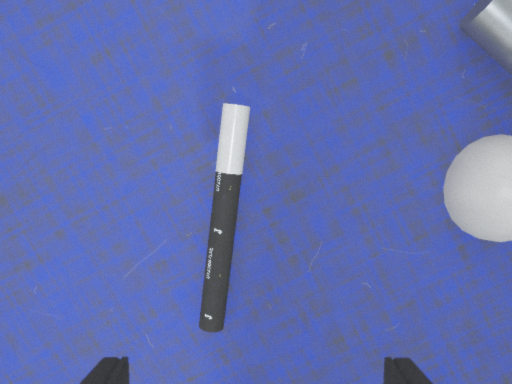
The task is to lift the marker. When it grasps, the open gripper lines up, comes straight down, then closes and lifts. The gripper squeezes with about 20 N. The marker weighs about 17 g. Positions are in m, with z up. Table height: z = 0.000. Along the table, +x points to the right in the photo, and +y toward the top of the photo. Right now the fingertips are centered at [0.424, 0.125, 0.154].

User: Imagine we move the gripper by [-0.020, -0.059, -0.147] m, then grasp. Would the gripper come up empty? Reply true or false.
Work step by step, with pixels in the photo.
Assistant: Open fingertips: [170, 326] and [281, 327]
Their height above the table: 0.006 m
Way in: clear.
The fingers overlap it by 0.010 m from their tips.
Width at the pads: 0.015 m
Once gripped, the pads press on it head-on.
Weight: about 17 g
Center of mass: [223, 219], 0.070 m horizontally from the middle of where it's gripped
The pads can hold that.
Answer: false

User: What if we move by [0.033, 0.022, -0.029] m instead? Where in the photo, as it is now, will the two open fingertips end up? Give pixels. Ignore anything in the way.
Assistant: [248, 263] and [457, 263]
